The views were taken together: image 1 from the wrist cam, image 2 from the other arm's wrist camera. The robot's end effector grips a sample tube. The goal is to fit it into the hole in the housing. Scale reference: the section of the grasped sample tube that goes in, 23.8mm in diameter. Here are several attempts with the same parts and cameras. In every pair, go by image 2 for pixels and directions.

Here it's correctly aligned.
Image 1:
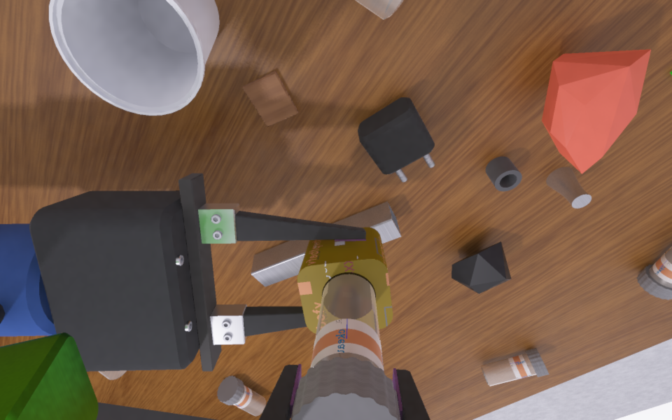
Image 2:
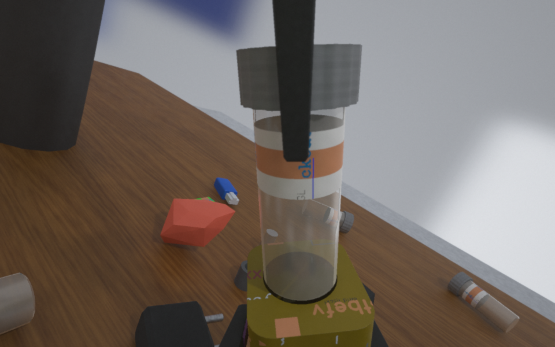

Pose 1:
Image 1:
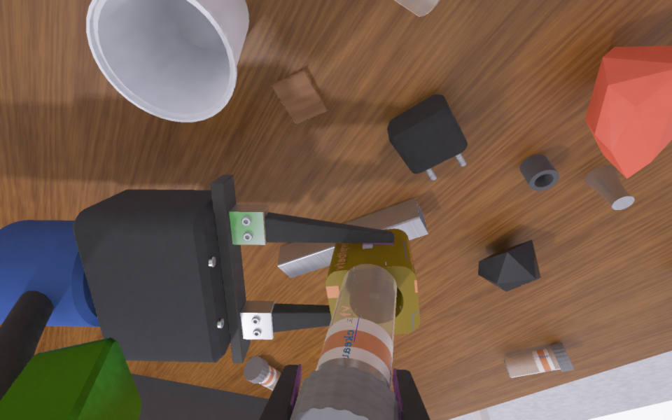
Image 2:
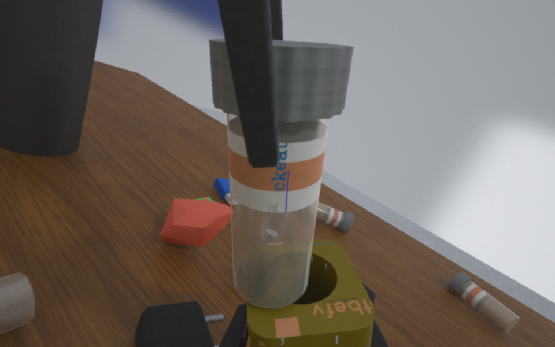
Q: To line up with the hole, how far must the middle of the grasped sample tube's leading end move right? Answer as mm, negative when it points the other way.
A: 10

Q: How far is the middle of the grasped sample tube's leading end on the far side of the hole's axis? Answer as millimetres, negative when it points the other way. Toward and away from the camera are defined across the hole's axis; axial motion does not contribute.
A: -3

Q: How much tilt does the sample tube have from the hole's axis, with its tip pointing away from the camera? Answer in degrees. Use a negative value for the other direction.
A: 5
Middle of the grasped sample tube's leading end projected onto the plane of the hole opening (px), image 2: (270, 281)

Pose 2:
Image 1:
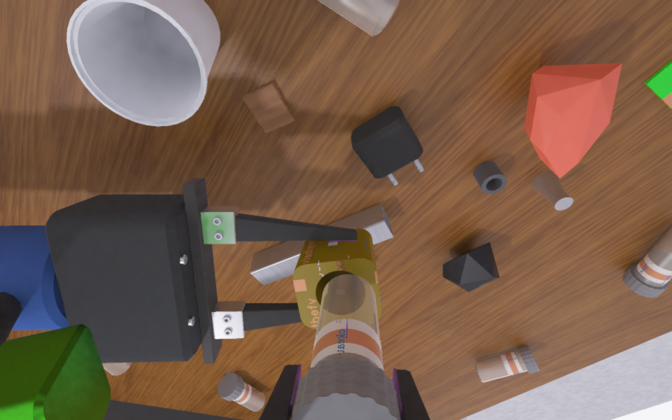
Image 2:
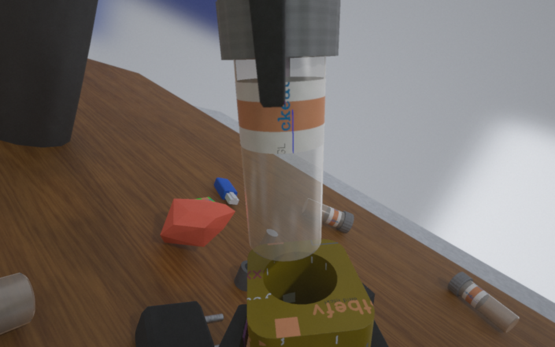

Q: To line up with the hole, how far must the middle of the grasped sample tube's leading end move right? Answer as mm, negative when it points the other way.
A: 5

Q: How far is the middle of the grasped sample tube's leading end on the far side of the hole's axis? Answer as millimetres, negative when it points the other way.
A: 4

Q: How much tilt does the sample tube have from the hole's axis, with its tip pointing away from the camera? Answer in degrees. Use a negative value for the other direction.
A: 0
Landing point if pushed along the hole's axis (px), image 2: (285, 266)

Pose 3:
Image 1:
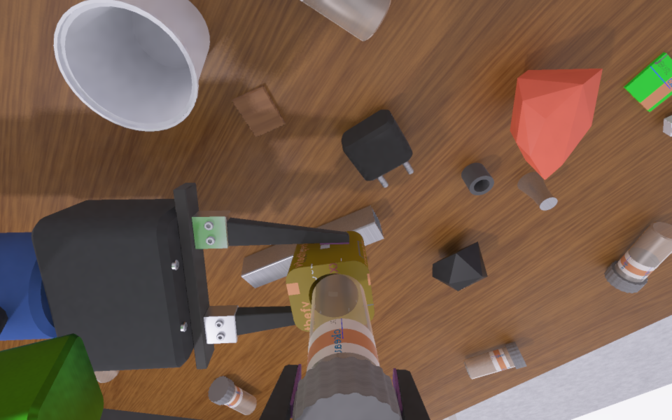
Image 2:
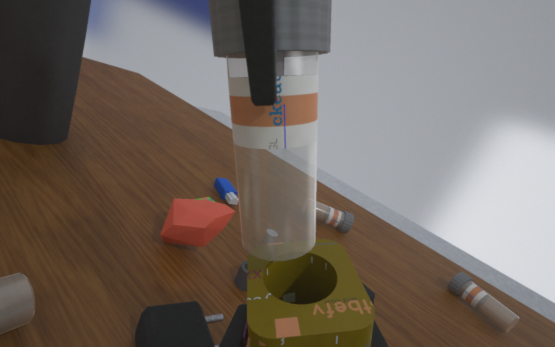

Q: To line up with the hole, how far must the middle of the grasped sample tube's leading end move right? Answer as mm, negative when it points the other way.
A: 7

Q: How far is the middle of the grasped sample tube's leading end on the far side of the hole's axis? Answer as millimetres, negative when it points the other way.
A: 3

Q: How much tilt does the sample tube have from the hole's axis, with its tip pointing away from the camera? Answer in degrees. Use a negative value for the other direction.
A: -2
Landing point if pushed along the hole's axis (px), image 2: (280, 269)
